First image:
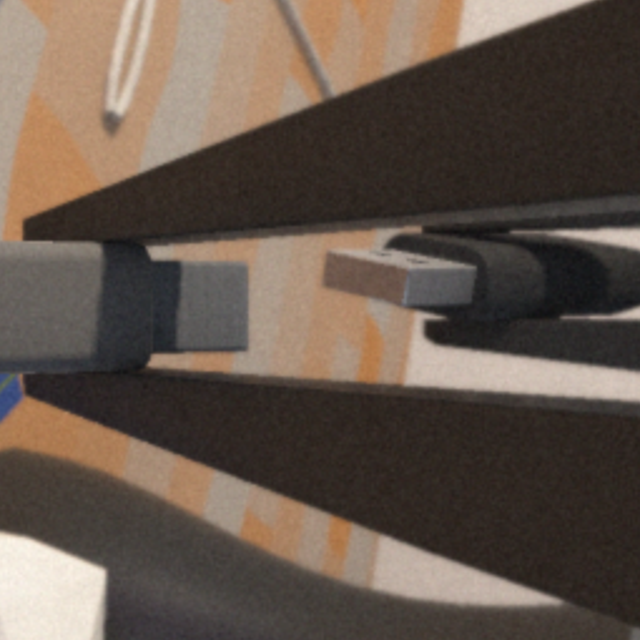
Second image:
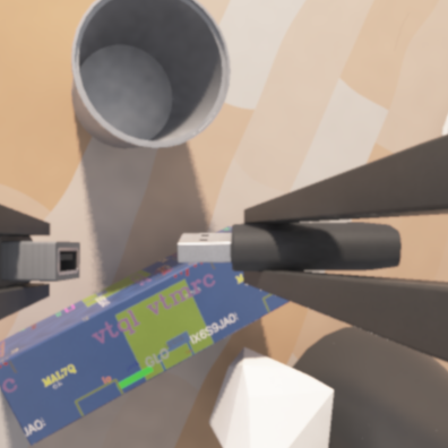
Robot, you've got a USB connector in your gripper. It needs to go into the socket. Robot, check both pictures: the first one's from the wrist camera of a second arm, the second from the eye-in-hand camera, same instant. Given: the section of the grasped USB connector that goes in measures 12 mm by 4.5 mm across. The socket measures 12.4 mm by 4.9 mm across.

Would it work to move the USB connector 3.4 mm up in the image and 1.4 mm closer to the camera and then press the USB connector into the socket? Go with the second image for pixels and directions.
Not yet. That move goes the wrong way. Swing the USB connector's tail end 3° closer to the camera, pivoting on its tip. Turn it 12° clockwise, as seen from its tail end. Move the USB connector 3.4 mm down in the image and 1.4 mm closer to the camera. Then guide it straight in.
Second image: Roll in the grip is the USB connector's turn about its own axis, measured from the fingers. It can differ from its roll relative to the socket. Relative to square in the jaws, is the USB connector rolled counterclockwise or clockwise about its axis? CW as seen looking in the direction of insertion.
counterclockwise
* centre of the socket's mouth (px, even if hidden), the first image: x=192, y=306
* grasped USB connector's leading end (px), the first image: x=363, y=277
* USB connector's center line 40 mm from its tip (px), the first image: x=569, y=274
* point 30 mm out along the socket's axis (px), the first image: x=394, y=306
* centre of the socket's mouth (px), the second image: x=68, y=260
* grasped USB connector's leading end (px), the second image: x=180, y=247
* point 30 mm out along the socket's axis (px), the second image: x=193, y=262
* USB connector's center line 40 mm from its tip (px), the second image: x=356, y=245
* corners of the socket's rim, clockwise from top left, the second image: x=59, y=250, x=77, y=250, x=77, y=269, x=58, y=272
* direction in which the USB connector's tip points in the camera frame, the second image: [-0.99, 0.01, 0.11]
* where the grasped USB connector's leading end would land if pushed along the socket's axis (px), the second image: x=70, y=246
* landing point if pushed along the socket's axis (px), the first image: x=183, y=275
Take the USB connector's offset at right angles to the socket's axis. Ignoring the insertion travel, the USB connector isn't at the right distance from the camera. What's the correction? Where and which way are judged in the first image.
Bring it closer to the camera.
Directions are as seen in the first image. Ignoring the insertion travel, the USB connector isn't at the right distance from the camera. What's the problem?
It's too far from the camera.
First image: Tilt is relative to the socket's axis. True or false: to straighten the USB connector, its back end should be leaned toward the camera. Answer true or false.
true
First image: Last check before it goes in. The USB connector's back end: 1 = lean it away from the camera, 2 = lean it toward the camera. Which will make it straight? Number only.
2
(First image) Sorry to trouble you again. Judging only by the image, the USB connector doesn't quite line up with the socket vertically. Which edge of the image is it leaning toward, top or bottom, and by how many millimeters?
Top, 3.3 mm
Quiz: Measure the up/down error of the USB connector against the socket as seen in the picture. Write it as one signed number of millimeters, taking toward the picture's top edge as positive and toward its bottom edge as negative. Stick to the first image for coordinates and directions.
+3.3 mm
